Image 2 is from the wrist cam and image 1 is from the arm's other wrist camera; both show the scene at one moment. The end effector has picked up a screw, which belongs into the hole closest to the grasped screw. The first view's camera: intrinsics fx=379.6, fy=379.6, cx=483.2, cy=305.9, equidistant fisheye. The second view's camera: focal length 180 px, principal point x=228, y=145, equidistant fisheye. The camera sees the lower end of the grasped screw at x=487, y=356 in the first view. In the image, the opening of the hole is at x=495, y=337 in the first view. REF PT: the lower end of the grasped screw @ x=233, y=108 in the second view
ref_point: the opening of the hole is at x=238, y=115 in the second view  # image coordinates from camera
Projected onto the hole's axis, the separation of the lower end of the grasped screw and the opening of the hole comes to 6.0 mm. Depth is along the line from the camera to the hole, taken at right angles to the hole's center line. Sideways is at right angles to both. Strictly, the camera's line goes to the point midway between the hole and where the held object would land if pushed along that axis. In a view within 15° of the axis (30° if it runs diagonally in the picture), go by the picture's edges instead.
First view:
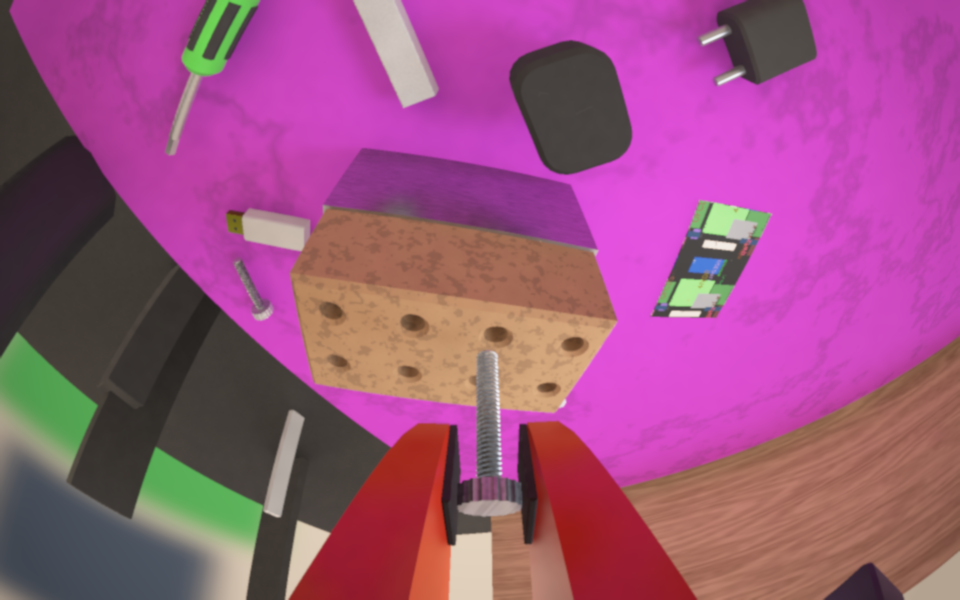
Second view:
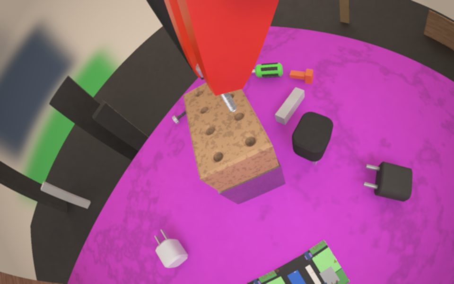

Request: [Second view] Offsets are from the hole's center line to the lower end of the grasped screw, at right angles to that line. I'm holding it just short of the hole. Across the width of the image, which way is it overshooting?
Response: To the left.
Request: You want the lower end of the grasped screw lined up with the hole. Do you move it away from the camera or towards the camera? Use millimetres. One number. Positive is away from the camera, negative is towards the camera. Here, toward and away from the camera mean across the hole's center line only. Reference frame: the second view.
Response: -2
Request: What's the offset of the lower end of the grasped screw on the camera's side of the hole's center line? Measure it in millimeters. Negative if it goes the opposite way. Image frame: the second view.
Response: -2
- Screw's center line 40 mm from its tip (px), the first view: x=489, y=498
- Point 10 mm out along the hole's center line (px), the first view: x=497, y=366
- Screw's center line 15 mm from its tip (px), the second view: x=225, y=94
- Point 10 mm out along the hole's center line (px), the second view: x=233, y=106
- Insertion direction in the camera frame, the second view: [0.36, 0.46, 0.81]
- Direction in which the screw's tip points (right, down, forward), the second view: [0.36, 0.46, 0.81]
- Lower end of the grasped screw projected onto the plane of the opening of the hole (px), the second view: x=235, y=113
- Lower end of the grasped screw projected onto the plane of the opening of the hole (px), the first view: x=486, y=339
